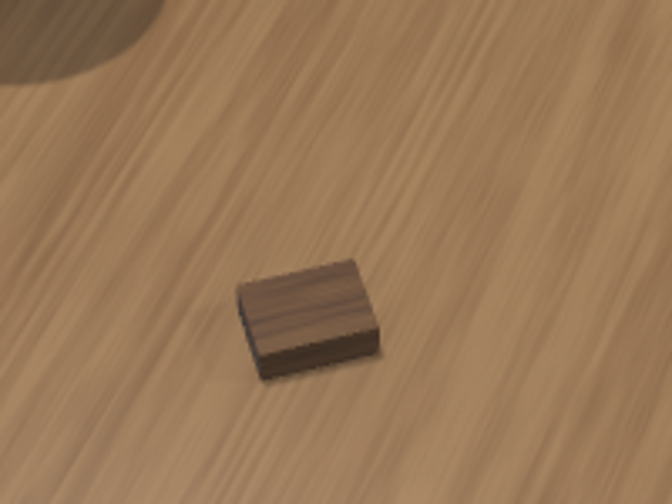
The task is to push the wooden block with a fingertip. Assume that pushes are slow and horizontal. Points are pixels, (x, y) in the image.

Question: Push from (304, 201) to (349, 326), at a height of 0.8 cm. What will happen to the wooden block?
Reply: It slides, and turns clockwise by about 55° (seen from above).
